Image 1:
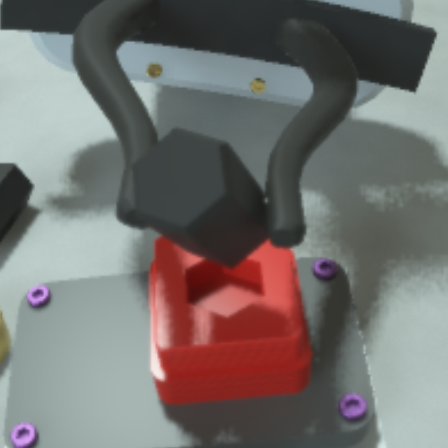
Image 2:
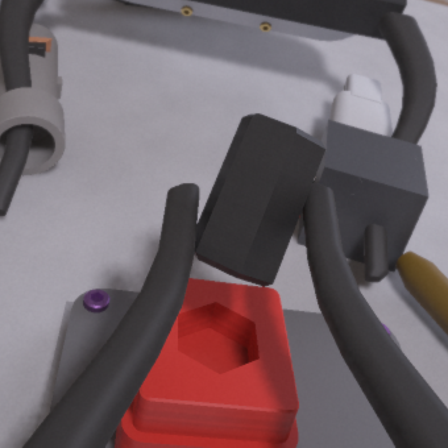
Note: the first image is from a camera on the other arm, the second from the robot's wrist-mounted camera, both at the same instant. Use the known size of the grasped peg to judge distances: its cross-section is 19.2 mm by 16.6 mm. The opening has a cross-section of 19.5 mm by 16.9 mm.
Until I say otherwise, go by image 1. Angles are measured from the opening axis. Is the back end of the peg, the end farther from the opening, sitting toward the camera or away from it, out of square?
Toward the camera

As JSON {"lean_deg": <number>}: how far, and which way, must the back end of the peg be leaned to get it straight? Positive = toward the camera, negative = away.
{"lean_deg": -31}

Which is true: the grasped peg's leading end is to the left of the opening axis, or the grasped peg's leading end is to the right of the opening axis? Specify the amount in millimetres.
1.7 mm right

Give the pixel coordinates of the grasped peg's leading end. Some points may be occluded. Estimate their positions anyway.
[228, 224]

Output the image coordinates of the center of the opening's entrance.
[224, 282]

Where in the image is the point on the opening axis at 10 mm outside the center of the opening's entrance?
[221, 250]

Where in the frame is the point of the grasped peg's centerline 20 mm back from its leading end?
[198, 196]

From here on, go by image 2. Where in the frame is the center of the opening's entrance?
[218, 335]

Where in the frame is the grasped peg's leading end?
[227, 269]

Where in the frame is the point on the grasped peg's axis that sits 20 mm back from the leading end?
[265, 174]

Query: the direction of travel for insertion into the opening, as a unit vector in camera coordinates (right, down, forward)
[-0.22, 0.91, 0.36]

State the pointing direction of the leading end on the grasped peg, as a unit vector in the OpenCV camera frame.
[-0.39, 0.90, -0.20]

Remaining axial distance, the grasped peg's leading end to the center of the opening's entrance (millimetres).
17.3 mm

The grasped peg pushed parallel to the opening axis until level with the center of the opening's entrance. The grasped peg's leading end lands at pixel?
[209, 334]

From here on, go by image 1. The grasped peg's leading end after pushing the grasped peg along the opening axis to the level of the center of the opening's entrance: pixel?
[232, 281]

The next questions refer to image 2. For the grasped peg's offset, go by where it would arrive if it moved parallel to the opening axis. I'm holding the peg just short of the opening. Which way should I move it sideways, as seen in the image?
Right.

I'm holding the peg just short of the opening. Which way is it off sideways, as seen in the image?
Left.

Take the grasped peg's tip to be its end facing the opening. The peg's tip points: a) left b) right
a
